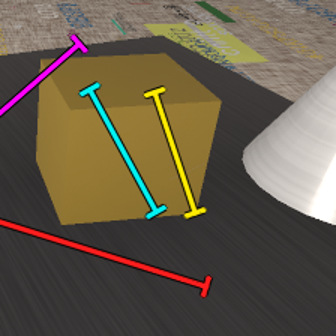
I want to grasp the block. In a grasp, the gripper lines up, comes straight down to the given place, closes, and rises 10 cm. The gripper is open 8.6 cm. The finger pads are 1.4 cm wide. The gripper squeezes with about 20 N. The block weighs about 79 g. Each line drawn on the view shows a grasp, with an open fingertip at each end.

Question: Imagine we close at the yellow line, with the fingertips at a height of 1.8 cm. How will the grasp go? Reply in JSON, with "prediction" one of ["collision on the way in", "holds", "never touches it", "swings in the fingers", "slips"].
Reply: {"prediction": "holds"}
